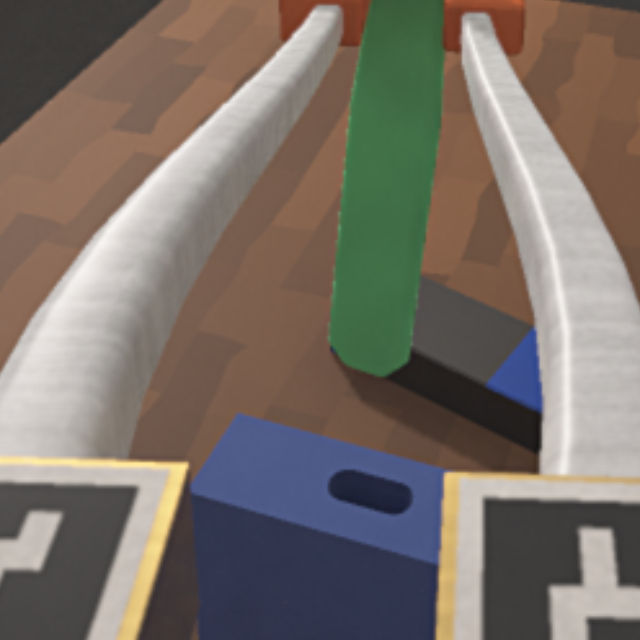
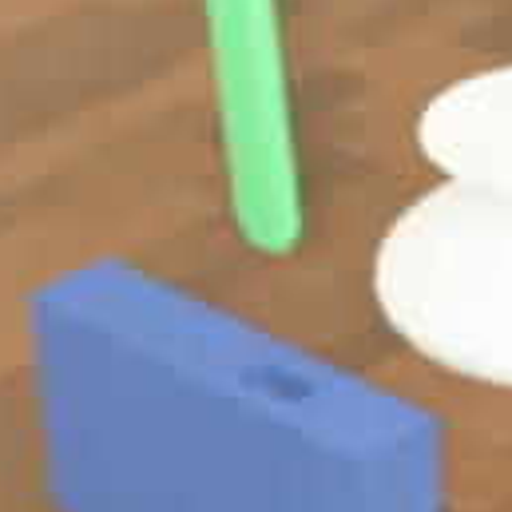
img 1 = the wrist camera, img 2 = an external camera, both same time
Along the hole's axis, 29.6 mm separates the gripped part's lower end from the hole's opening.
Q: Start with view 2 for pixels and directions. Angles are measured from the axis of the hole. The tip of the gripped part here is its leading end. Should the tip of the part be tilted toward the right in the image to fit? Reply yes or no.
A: no

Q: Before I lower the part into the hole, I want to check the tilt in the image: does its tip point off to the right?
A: Yes

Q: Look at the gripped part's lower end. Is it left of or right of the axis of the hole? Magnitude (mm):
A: 0.6 mm right

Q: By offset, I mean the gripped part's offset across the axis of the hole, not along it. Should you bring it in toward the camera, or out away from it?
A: Out away from it

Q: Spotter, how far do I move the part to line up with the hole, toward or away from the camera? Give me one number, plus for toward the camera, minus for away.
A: -0.9 mm

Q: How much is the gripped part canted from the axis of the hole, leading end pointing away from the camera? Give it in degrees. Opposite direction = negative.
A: -3
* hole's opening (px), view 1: [370, 491]
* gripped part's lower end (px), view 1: [366, 364]
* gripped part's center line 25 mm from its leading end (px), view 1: [380, 248]
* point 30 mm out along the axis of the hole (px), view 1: [372, 364]
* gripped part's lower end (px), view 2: [271, 244]
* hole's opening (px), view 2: [277, 382]
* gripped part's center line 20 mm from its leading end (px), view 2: [258, 142]
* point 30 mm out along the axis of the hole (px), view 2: [267, 240]
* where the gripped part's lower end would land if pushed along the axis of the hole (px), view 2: [280, 384]
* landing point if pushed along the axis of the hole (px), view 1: [365, 489]

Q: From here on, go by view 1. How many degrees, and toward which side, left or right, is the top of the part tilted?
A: 4 degrees, right

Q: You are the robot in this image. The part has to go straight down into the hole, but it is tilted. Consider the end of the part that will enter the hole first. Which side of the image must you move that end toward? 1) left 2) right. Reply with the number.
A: 2
